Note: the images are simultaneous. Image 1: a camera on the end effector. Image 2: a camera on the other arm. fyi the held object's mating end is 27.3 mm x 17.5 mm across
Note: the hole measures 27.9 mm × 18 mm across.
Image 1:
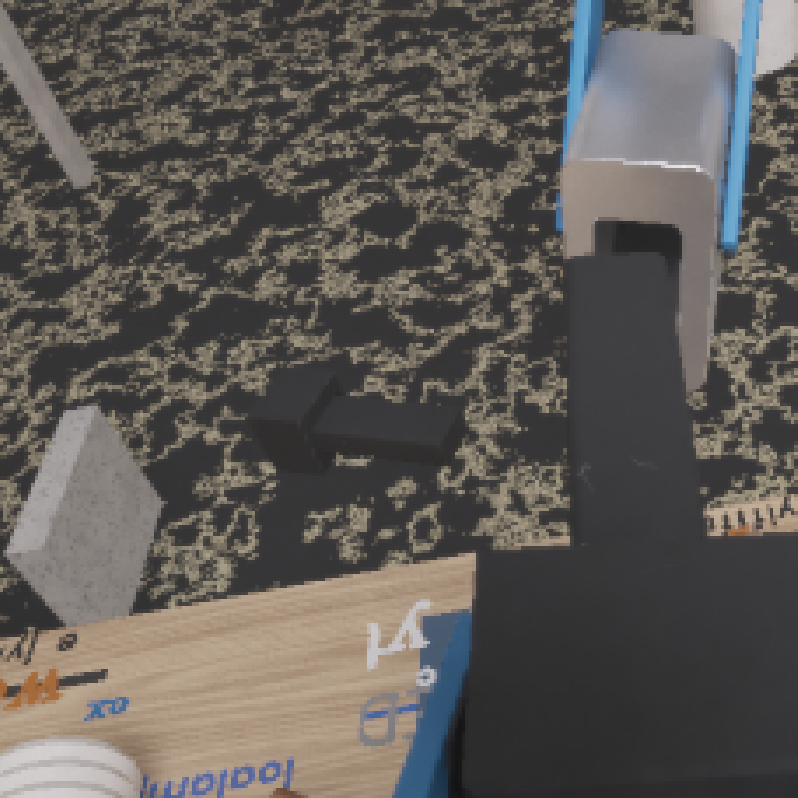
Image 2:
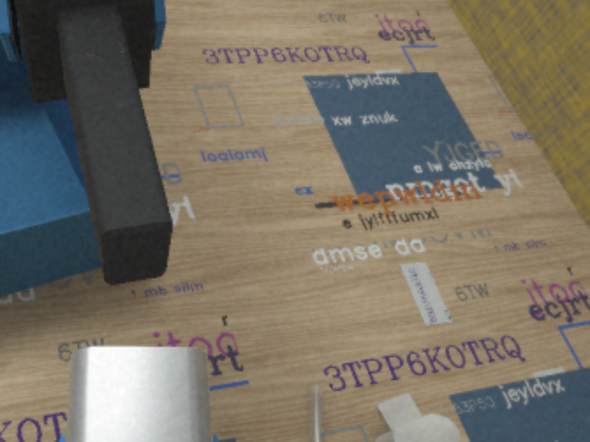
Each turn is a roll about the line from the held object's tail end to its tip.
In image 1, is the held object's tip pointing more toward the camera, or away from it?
away
